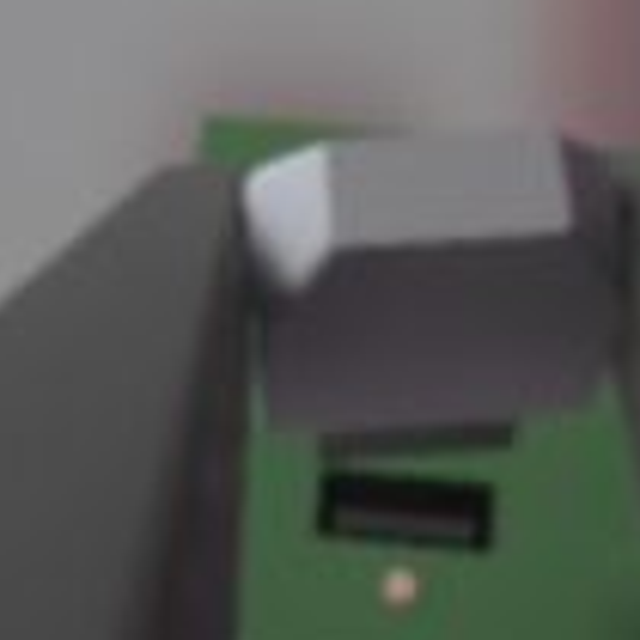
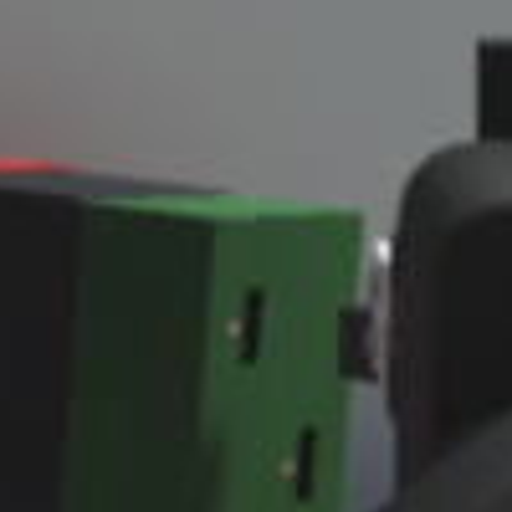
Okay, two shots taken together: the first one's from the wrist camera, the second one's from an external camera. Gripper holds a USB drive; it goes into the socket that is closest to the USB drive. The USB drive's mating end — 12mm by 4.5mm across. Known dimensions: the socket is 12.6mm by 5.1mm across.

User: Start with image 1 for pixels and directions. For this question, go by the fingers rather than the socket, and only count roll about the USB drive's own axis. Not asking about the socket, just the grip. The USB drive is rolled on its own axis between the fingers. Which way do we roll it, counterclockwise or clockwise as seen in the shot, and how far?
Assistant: Clockwise, 4°
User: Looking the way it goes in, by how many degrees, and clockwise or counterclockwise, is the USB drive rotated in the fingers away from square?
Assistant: It's rotated 4° counterclockwise away from square.
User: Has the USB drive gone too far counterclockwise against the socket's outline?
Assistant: Yes
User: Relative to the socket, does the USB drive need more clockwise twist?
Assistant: Yes.
